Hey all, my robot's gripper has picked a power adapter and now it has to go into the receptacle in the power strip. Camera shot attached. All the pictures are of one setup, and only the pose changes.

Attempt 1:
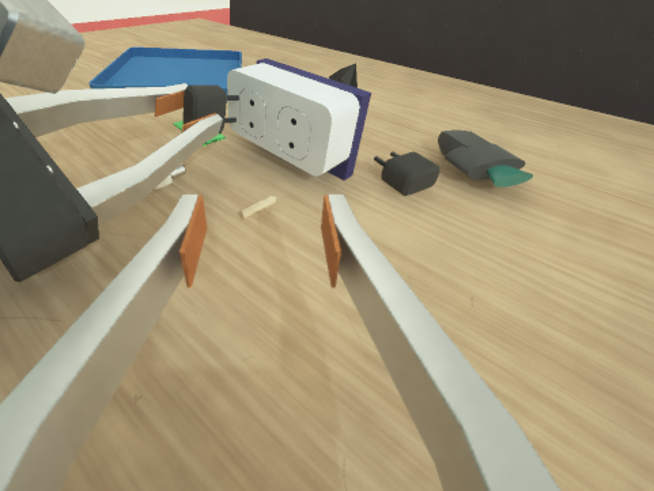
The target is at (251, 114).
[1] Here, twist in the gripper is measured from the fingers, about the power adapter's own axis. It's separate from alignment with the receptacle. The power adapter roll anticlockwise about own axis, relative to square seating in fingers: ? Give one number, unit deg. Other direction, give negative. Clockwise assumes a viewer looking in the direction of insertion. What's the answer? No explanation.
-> +20

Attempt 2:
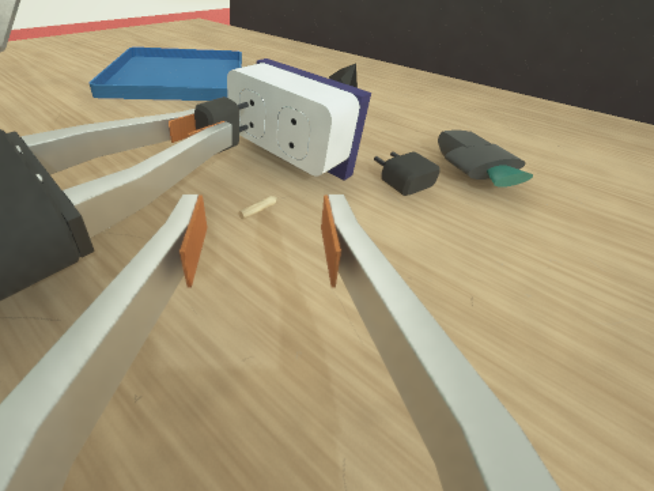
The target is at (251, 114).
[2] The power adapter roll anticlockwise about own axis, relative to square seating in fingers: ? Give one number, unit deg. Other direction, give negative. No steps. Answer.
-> 0

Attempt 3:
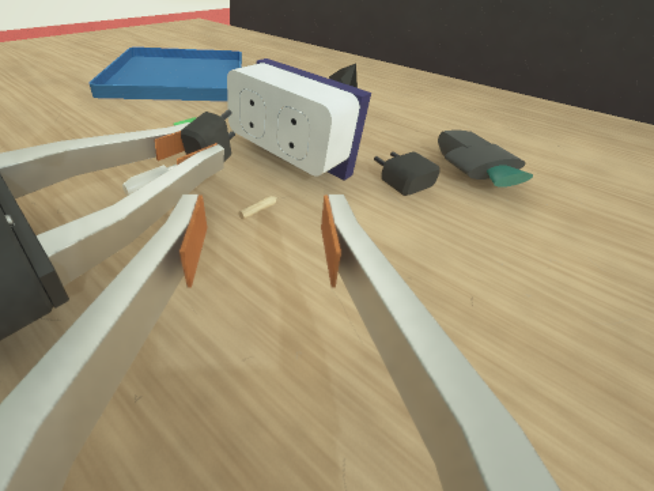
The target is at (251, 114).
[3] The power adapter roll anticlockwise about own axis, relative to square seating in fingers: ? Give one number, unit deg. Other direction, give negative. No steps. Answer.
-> +4

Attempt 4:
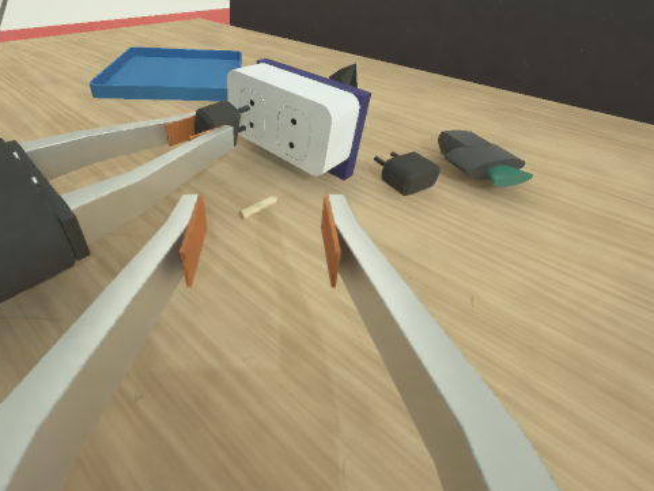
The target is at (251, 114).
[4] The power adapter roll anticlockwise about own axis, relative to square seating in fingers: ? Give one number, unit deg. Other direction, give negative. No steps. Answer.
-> -17

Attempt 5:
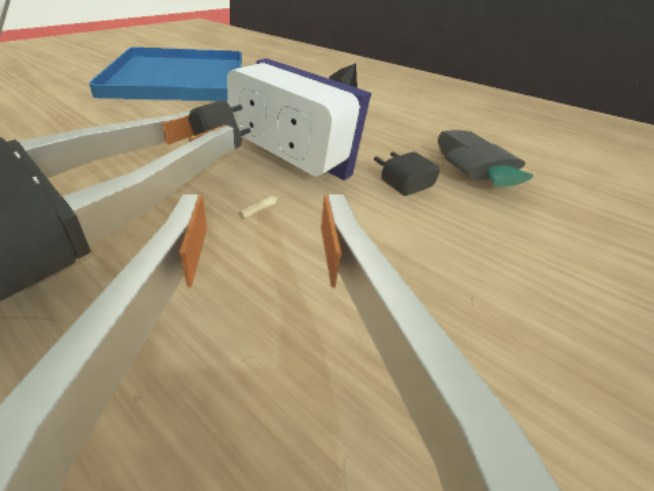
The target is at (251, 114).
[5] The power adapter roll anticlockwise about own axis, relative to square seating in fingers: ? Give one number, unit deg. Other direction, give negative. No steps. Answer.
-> +28

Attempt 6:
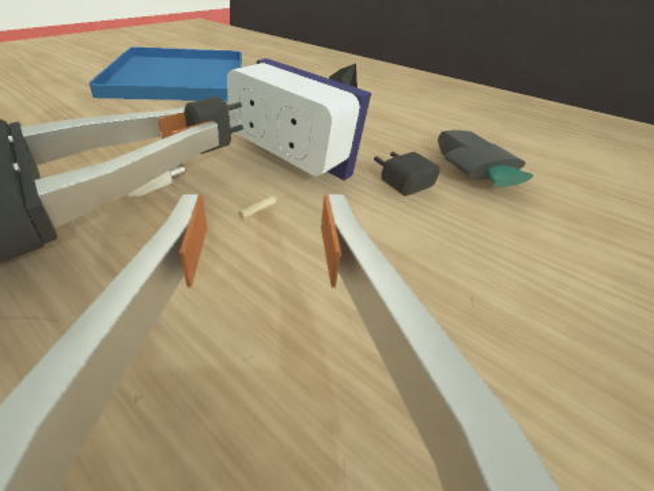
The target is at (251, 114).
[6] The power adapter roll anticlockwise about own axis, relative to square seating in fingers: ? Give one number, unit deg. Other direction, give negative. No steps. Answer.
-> +3

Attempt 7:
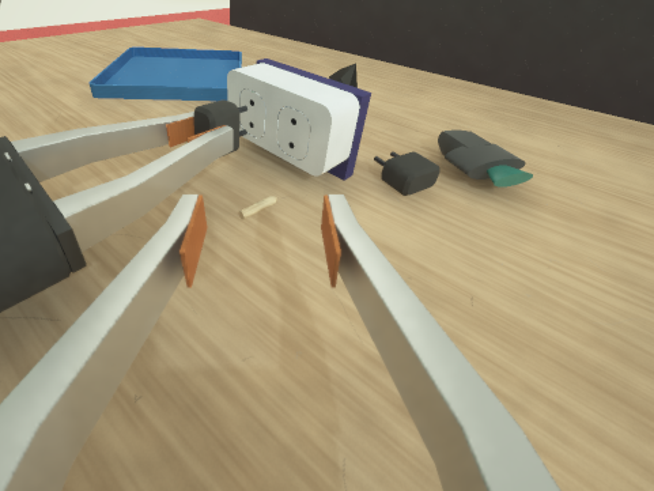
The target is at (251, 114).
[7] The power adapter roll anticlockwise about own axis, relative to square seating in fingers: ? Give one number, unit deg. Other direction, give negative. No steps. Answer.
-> +3

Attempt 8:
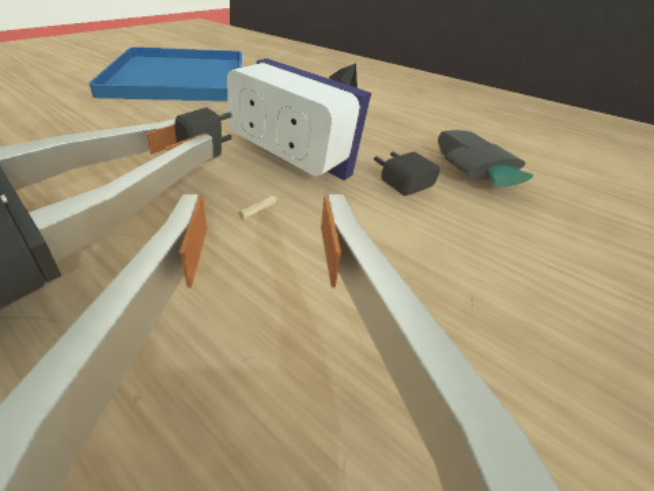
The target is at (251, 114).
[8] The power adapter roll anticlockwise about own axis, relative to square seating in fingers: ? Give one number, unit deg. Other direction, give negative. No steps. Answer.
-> 0
